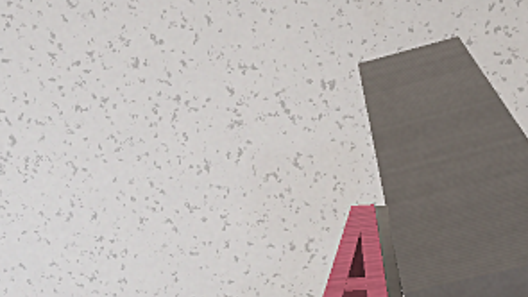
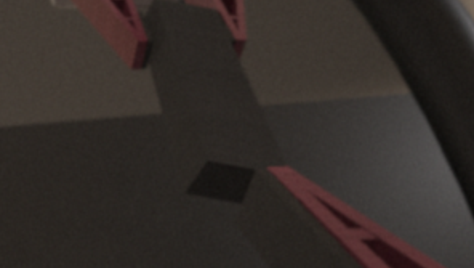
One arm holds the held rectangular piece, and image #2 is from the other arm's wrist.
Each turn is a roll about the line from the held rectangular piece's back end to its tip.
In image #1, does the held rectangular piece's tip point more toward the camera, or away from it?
Away
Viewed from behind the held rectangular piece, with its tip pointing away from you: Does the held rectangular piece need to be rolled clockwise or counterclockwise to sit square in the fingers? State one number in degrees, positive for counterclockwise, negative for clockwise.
-12.2
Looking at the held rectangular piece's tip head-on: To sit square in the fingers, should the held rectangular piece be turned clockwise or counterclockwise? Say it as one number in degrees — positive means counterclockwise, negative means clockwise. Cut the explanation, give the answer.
12.2
